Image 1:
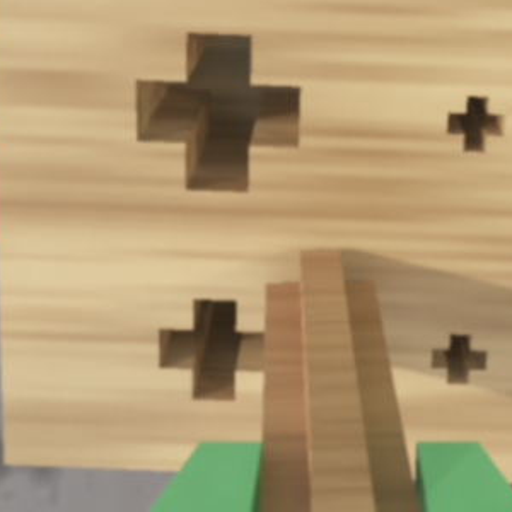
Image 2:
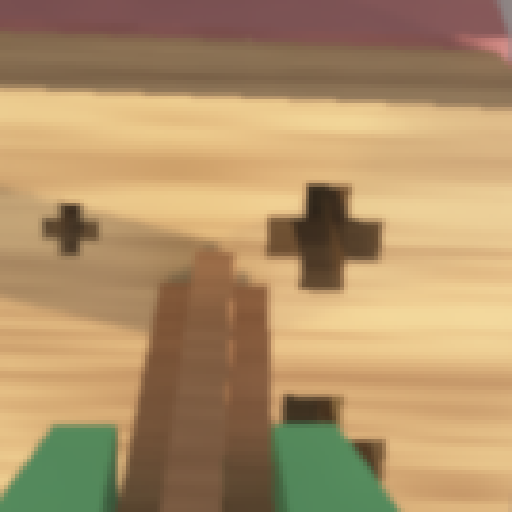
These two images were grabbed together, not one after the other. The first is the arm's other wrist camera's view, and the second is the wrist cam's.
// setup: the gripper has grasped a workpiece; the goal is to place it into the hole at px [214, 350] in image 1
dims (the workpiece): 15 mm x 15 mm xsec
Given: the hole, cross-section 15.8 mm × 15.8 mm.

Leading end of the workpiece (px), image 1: [319, 300]
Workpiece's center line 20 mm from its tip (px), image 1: [325, 368]
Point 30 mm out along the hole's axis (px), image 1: [187, 468]
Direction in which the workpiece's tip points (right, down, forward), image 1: [-0.05, -0.25, 0.97]
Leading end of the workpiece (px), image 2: [214, 301]
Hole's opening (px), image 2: [324, 238]
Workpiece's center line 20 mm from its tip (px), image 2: [208, 373]
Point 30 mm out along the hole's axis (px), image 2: [352, 341]
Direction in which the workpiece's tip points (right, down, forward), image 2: [0.05, -0.25, 0.97]
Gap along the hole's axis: 1.7 mm
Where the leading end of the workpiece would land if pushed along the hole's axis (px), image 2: [214, 296]
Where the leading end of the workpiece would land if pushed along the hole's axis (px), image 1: [320, 294]

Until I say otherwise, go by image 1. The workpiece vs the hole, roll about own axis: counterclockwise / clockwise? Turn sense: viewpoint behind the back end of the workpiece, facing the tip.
Counterclockwise

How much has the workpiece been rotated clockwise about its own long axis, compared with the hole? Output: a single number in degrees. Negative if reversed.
-2

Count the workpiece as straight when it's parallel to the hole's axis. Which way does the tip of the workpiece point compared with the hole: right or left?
Left

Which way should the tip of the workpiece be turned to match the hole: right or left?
Right

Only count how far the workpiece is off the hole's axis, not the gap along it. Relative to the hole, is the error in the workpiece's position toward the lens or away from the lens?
Toward the lens

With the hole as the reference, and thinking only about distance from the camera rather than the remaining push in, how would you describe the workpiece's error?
Closer to the camera than the target

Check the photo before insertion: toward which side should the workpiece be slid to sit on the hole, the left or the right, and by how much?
The left, 13.7 mm

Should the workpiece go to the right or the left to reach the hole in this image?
The left

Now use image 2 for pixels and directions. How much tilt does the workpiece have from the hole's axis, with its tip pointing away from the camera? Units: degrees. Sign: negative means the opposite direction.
0
